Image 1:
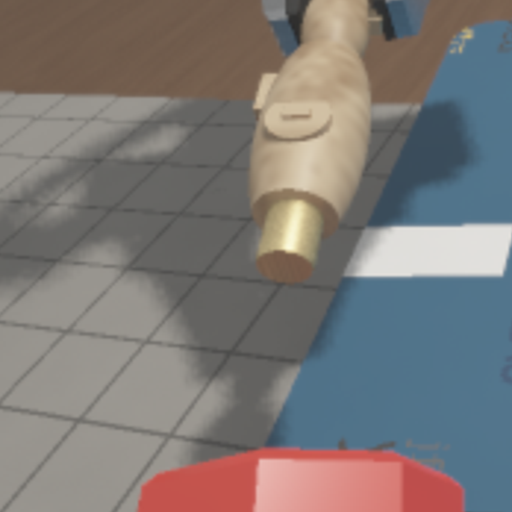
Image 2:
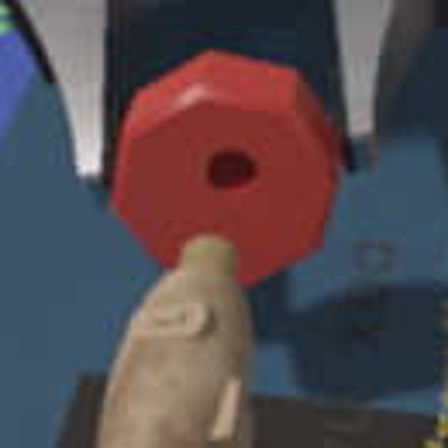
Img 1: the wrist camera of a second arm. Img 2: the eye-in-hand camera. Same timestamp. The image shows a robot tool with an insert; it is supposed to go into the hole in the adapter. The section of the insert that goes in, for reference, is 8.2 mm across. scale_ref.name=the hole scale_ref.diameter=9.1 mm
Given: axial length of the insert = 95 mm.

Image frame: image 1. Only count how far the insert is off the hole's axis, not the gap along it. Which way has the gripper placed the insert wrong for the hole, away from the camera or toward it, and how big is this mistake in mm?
Toward the camera, 2 mm.
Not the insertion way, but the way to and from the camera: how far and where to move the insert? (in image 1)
2 mm farther from the camera
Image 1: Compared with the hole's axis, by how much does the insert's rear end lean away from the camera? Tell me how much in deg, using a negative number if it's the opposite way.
8
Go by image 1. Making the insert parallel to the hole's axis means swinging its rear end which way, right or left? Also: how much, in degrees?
7 degrees left
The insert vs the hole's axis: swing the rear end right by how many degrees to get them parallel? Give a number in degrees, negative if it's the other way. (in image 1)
-7
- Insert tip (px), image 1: [284, 267]
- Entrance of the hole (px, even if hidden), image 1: [274, 483]
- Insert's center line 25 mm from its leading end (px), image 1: [312, 138]
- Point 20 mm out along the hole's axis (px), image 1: [285, 331]
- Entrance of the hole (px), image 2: [232, 173]
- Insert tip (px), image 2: [211, 255]
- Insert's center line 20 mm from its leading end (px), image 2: [187, 360]
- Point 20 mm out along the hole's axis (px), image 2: [219, 234]
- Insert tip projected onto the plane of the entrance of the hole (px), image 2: [231, 163]
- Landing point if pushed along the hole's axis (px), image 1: [270, 480]
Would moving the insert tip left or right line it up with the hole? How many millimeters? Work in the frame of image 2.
1 mm right
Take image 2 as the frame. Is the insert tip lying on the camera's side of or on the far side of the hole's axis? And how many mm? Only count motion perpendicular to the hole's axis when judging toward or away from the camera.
2 mm to the camera's side
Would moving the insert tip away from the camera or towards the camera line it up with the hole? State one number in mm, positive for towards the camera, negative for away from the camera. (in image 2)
-2
